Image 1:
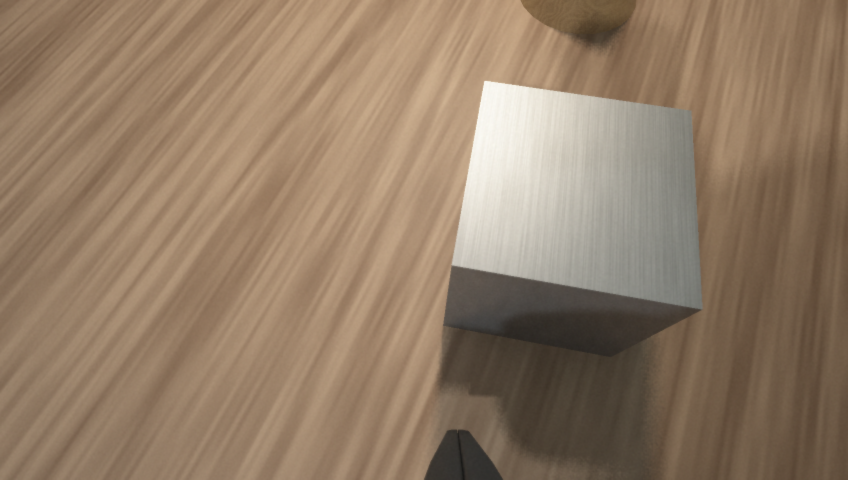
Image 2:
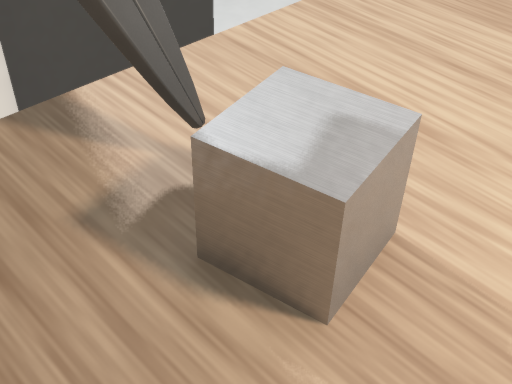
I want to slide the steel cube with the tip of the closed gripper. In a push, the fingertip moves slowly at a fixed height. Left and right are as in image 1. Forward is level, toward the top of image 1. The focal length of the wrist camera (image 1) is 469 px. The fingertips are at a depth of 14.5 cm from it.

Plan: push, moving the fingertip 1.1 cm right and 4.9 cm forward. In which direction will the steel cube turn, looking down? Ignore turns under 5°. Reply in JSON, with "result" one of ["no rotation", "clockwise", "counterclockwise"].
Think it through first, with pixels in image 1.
The push goes from (457, 435) to (485, 285).
In image 1, it goes mostly up.
The center of mass is at (552, 230). Projected to the push's height, it's at (546, 241).
The push's line passes left of the center of mass.
Pushing up, left of the center of mass, turns it clockwise.
Answer: {"result": "clockwise"}
